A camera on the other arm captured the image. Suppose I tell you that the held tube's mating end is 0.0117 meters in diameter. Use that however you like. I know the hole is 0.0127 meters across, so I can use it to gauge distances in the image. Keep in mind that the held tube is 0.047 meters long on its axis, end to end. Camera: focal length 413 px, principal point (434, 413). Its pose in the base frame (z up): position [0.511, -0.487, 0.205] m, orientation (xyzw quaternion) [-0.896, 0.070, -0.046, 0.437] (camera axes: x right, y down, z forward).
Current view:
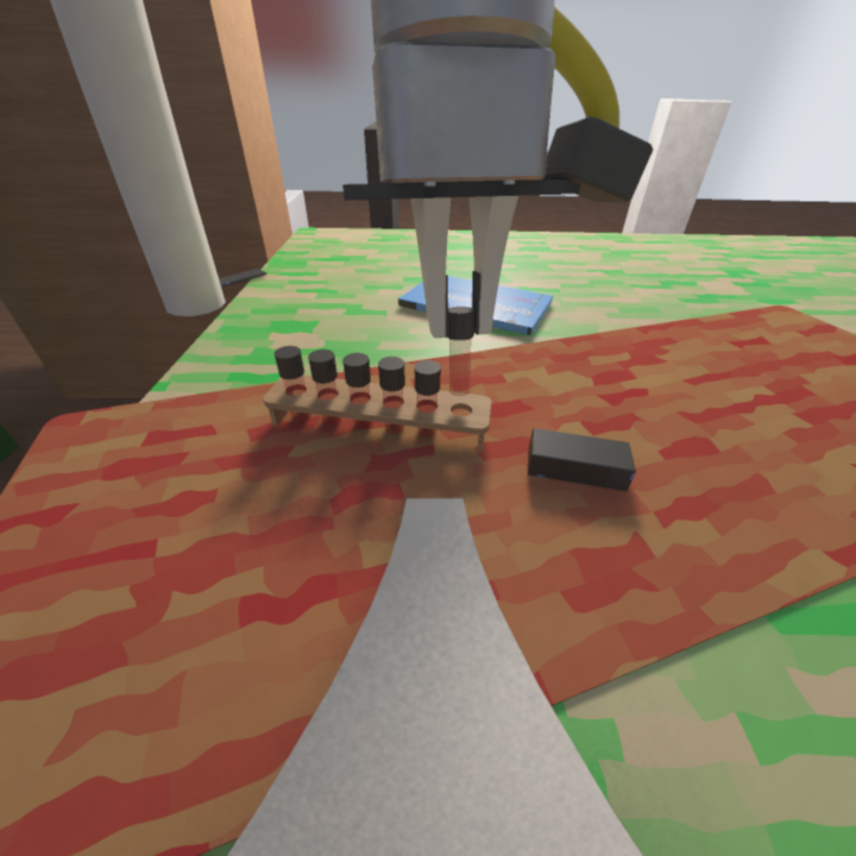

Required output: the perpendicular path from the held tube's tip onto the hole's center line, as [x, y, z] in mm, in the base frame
[0.6, -4.0, 0.0]
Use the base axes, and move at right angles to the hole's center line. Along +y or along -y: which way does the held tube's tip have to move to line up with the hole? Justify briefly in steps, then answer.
Move right ≈ 1.6 mm, along [0.97, -0.26, 0.00]
Move farther from the camera ≈ -3.7 mm, along [0.26, 0.97, 0.00]
y: 1.6 × -0.26 + -3.7 × 0.97 = -4.0 mm
Answer: -y
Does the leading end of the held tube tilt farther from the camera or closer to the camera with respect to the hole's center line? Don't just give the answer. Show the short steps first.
If it were straight, the held tube would be seen about 55° from end-on
It's seen about 65° from end-on
Its rear end leans 65 - 55 = 10° farther from the camera, so its leading end points closer to the camera
Answer: Closer
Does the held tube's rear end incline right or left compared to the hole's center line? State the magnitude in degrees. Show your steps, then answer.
Leading end at (459, 392)
30 mm back along its center line: (460, 340)
If it were straight, that would be at (463, 344)
The difference has a component of 3.5 px left
At about 1.9 px/mm, that's 3.5 / 1.9 = 1.8 mm
Its rear end leans asin(1.8 / 30) = 3° that way, so its leading end points right
Answer: 3° left
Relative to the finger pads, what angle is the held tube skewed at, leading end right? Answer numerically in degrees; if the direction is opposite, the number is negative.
0
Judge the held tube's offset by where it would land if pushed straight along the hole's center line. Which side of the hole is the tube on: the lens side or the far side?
the far side
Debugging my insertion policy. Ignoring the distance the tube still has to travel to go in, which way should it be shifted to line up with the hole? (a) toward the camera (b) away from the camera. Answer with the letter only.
a
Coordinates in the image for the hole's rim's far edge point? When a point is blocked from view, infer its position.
(461, 403)
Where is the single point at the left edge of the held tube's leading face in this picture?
(450, 392)
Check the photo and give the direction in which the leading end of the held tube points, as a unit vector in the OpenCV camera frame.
[0.02, 0.89, 0.46]
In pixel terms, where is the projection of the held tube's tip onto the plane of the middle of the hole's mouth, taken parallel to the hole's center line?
(458, 405)
